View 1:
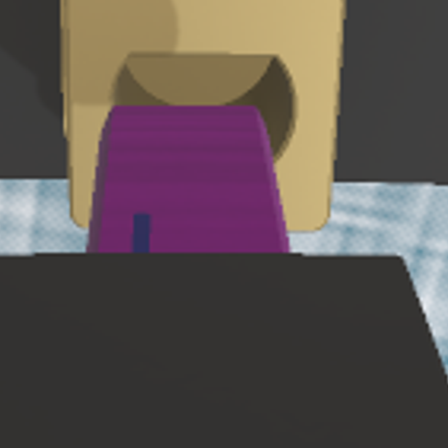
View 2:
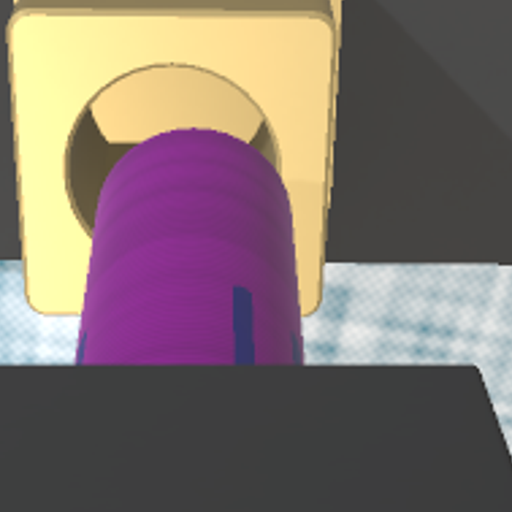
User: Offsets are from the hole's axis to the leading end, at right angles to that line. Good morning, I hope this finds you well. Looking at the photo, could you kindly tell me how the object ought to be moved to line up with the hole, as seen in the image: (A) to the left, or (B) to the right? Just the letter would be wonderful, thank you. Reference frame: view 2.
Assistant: A
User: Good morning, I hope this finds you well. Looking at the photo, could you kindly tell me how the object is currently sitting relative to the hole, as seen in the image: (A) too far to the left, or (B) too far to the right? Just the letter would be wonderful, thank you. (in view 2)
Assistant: B
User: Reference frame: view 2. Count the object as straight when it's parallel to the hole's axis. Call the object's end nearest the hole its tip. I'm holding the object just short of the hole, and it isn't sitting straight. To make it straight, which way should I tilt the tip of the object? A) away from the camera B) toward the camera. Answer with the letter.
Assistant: A
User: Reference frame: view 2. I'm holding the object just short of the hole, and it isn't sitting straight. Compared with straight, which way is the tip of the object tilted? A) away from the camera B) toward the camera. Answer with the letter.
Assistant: B
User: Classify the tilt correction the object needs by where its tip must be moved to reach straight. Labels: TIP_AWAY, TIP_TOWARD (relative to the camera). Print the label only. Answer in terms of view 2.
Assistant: TIP_AWAY
